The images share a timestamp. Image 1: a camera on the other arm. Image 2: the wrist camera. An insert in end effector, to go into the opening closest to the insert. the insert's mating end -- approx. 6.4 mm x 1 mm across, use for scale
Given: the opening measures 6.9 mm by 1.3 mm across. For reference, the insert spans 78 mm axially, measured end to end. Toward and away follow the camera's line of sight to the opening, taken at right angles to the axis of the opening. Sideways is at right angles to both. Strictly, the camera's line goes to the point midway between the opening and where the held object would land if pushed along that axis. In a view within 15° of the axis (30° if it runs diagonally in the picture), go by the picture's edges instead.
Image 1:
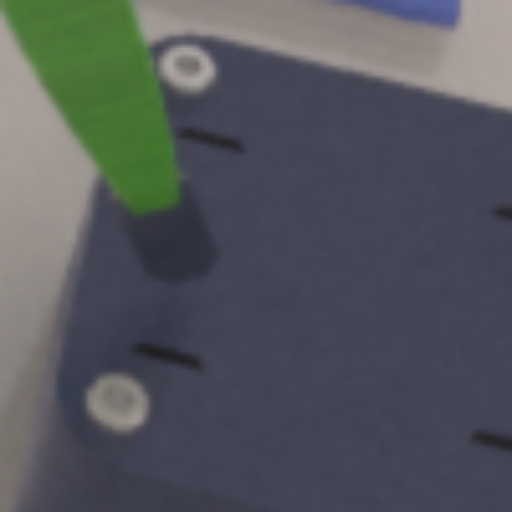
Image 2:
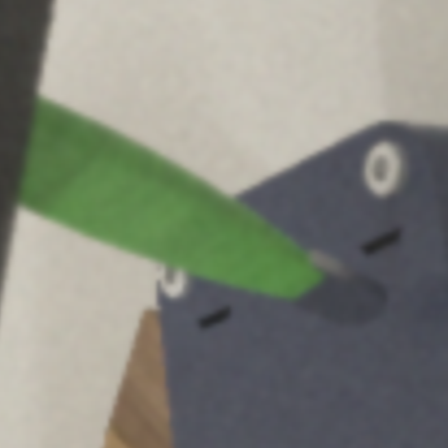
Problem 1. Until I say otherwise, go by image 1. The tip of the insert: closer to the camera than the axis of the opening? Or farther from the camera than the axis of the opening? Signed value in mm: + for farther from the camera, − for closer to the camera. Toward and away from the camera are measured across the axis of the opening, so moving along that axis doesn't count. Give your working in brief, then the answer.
Image 1: tip at (190, 278), opening at (168, 355)
Image 2: tip at (377, 315), opening at (381, 242)
Let g be the gap along the axis, d the offset away from image 1's camera, and s the offset to the right in image 1
s ≈ -0.6 mm
In image 1 it looks 6.9 mm out along the axis: 0.54 g + 0.84 d = 6.9
In image 2 it looks 0.2 mm out along the axis: 0.77 g - 0.1 d + 0.63 s = 0.2
Solving: g = 1.7 mm, d = 7.1 mm
So: 7.1

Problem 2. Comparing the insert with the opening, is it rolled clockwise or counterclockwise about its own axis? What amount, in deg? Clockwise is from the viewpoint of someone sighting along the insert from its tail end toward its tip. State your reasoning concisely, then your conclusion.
Across its tip, its midline runs from (175, 282) to (205, 274)
Matched to the opening, that would run from (175, 277) to (205, 279)
So it's rolled about 20° counterclockwise
So: 20° counterclockwise

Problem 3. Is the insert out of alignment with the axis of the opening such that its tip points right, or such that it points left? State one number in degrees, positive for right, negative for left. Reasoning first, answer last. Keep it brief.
Tip at (190, 278)
30 mm back along its center line: (107, 95)
If it were straight, that would be at (267, 72)
The difference has a component of 140.9 px left
At about 13.13 px/mm, that's 140.9 / 13.13 = 10.7 mm
Its tail end leans asin(10.7 / 30) = 21° that way, so its tip points right
So: 21

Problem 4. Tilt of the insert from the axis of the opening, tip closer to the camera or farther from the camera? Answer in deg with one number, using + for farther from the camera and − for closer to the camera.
11
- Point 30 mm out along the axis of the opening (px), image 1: (244, 155)
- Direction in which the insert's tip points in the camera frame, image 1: [0.34, 0.54, 0.76]
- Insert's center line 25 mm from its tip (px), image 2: (236, 249)
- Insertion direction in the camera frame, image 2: [0.77, 0.18, 0.62]
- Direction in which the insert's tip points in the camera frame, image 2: [0.48, 0.45, 0.75]
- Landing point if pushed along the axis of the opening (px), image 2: (390, 315)
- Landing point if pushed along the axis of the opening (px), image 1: (186, 288)
